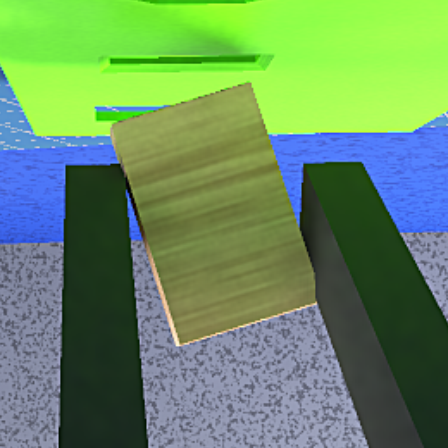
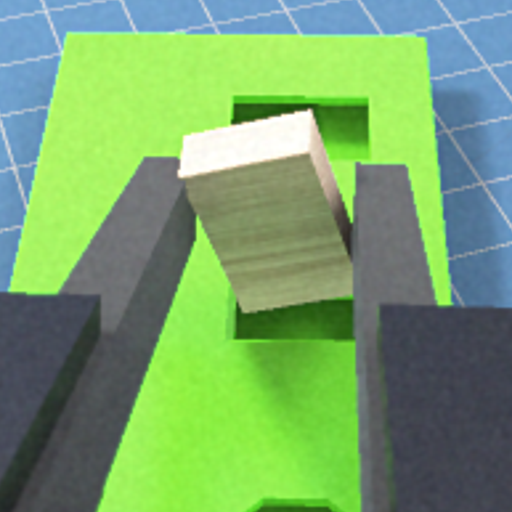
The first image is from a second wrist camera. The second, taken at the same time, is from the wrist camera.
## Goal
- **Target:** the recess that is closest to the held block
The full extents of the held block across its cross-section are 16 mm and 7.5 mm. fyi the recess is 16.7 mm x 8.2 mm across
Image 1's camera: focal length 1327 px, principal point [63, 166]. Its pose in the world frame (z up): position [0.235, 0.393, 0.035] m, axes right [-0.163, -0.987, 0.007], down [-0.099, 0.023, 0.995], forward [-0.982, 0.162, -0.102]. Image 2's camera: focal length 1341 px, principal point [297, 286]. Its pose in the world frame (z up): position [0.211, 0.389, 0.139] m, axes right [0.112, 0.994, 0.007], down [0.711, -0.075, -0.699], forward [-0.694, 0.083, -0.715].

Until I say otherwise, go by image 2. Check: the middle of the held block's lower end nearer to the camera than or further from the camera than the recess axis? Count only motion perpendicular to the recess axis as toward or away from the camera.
further
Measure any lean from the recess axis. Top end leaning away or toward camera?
toward
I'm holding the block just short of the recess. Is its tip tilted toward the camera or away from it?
Away from the camera.
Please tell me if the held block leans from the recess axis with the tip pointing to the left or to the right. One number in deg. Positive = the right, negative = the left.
17
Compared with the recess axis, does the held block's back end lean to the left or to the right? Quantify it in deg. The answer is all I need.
left, 17°
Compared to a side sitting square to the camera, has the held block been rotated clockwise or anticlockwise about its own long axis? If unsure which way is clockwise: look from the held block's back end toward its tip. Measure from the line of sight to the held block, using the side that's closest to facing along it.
clockwise
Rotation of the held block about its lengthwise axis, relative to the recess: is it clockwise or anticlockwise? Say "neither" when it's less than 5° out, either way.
neither
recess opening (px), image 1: [184, 63]
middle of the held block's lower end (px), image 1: [178, 108]
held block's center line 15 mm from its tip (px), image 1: [219, 236]
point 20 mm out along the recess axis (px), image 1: [187, 243]
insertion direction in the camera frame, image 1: [-0.01, -0.99, 0.10]
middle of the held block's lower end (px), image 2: [303, 282]
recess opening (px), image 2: [297, 313]
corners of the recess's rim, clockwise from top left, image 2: [236, 290], [359, 291], [361, 336], [233, 335]
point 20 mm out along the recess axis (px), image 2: [298, 201]
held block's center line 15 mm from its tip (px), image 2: [269, 203]
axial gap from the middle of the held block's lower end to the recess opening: 5 mm
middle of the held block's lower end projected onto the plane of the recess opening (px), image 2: [303, 308]
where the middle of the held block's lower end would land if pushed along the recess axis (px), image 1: [177, 65]
